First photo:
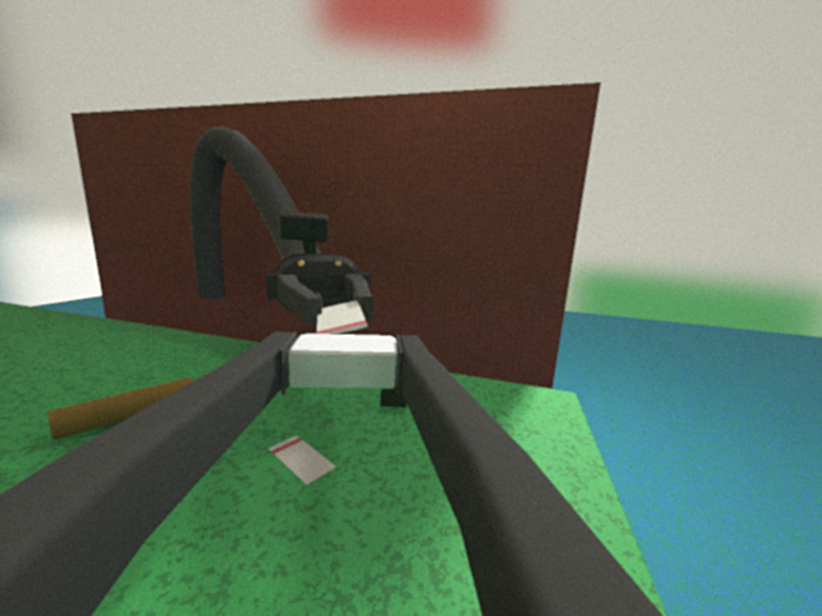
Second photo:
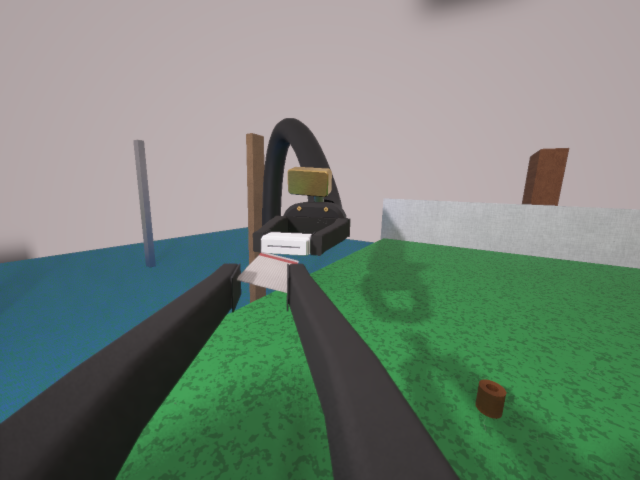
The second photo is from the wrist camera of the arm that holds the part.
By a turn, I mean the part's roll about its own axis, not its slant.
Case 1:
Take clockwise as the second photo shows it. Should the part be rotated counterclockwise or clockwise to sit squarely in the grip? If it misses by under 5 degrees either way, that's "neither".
Counterclockwise
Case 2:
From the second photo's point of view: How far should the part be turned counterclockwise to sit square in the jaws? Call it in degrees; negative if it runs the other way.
13
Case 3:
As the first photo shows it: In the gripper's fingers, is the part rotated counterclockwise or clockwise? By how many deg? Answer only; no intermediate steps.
13 degrees counterclockwise
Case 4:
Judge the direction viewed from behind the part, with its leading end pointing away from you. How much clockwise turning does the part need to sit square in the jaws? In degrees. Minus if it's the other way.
-13
